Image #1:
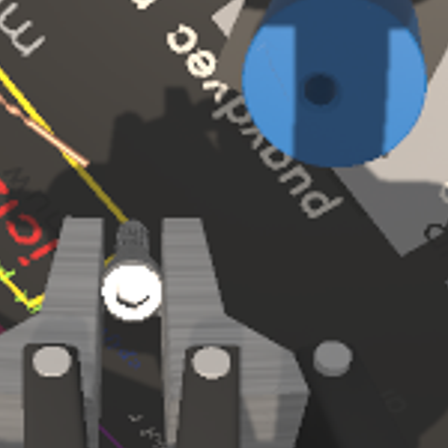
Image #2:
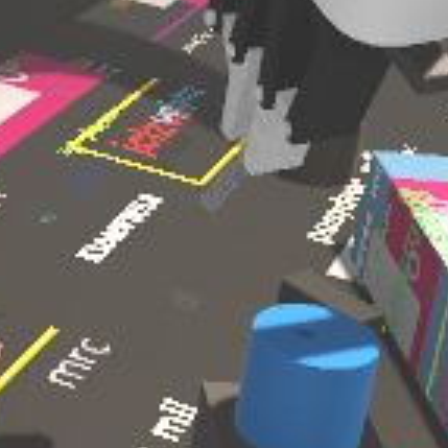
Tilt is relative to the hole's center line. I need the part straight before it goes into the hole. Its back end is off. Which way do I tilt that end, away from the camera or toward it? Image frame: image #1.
Away from the camera.
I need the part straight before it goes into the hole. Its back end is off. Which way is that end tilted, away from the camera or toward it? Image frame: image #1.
Toward the camera.
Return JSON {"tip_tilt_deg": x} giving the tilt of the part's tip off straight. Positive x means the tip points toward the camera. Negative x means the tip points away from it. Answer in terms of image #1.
{"tip_tilt_deg": -26.5}
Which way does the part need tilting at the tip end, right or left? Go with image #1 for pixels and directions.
Right
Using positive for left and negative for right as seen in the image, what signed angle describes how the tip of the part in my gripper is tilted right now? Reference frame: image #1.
9.2°
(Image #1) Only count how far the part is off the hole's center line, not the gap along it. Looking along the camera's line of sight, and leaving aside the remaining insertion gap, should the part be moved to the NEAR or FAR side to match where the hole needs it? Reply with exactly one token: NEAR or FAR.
NEAR
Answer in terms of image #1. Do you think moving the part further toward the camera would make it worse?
No
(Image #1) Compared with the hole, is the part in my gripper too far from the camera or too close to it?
It's too far from the camera.
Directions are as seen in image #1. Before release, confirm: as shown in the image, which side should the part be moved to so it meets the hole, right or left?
Right
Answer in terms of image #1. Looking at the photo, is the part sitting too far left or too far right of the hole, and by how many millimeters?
Too far left, 24 mm
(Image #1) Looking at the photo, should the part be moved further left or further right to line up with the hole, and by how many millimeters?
Further right, 24 mm
